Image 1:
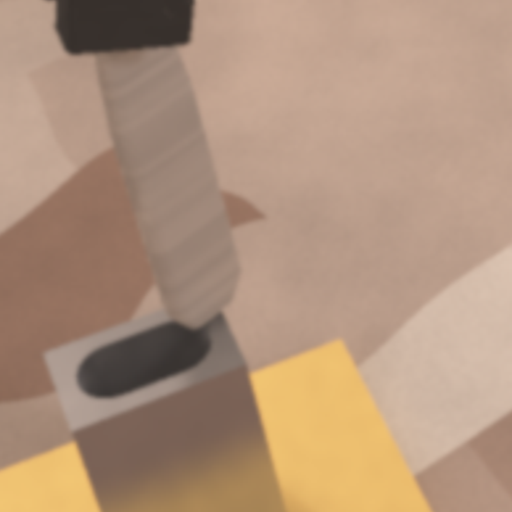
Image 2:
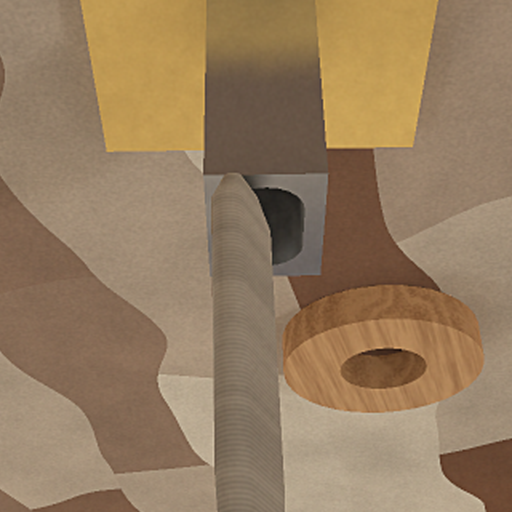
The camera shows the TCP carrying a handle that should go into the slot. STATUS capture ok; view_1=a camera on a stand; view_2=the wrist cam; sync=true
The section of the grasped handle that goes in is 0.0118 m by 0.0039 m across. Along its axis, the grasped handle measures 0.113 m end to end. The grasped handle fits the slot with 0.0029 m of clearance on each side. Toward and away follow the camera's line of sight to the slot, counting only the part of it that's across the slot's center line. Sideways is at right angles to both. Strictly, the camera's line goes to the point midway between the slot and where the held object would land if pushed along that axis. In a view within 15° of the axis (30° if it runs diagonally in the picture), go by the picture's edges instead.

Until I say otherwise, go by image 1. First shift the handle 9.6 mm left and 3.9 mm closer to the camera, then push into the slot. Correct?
Not yet. Twist the handle 22° clockwise, as seen from its back end. Then make that move, and push it straight in.
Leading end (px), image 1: (209, 311)
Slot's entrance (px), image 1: (144, 358)
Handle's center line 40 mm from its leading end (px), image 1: (143, 81)
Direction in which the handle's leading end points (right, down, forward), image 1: [0.06, 0.76, 0.65]
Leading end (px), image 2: (240, 188)
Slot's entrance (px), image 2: (265, 228)
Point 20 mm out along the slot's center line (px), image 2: (269, 371)
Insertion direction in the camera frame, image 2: [-0.02, -0.76, 0.65]
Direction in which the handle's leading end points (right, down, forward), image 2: [-0.04, -0.76, 0.64]
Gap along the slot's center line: 0.9 mm
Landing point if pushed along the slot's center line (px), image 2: (240, 183)
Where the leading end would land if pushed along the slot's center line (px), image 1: (210, 315)
